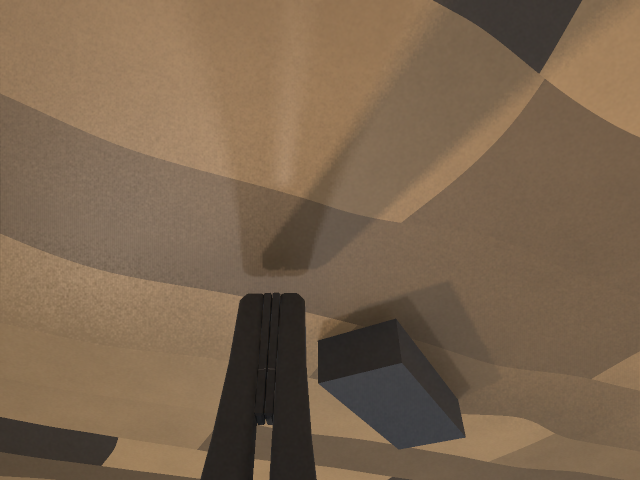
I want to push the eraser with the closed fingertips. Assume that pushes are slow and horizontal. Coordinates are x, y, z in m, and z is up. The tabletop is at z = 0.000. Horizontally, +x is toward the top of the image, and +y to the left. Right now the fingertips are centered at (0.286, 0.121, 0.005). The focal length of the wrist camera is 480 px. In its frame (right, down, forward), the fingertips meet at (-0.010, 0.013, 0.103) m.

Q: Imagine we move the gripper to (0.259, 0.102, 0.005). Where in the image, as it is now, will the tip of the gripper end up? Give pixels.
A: (356, 359)

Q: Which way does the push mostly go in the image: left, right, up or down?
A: right

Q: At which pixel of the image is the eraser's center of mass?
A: (397, 392)

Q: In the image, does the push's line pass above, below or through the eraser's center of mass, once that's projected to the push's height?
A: Through it

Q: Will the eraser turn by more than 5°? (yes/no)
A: no

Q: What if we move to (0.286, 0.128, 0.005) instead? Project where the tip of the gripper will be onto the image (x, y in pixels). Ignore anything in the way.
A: (243, 298)

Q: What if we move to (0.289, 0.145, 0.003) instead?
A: (163, 284)

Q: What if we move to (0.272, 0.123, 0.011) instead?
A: (270, 357)

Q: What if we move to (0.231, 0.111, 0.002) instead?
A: (320, 394)

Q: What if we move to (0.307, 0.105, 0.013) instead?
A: (358, 268)

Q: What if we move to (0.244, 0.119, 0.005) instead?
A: (291, 385)
